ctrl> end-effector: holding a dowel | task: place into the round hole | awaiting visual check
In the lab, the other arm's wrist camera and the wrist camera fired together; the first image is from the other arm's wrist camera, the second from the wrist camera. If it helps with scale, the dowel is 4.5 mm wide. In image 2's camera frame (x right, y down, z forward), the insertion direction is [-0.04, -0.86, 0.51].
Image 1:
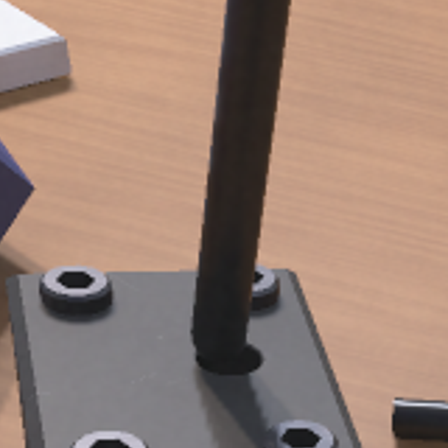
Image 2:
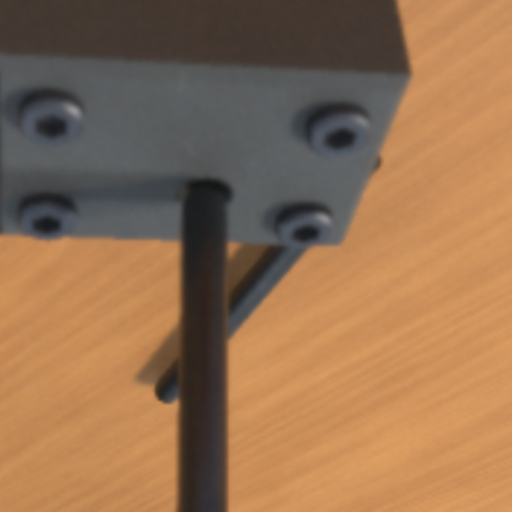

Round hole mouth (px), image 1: (229, 357)
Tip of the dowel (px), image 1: (216, 357)
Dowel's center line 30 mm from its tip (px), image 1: (256, 16)
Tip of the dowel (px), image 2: (204, 190)
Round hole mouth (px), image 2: (205, 196)
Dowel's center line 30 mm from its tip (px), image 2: (202, 488)
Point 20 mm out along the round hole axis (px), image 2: (218, 375)
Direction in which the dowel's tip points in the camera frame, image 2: [0.02, -0.91, 0.42]
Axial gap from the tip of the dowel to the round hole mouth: 0.2 mm
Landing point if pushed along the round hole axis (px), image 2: (204, 189)
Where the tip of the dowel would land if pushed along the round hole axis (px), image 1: (216, 359)
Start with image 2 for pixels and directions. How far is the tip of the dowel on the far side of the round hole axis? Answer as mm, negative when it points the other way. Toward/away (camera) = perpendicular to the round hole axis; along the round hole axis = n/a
-1.1
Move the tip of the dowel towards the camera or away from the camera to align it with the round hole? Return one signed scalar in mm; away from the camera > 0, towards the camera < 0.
+1.1
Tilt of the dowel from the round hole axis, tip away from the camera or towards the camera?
Towards
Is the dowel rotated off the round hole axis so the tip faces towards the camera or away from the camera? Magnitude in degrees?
Towards, 6 degrees
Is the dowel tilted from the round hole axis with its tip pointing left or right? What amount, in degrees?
Right, 4 degrees
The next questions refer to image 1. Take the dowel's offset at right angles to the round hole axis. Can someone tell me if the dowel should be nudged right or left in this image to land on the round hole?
It should be nudged right.
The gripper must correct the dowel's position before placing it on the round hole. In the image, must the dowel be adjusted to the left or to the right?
To the right
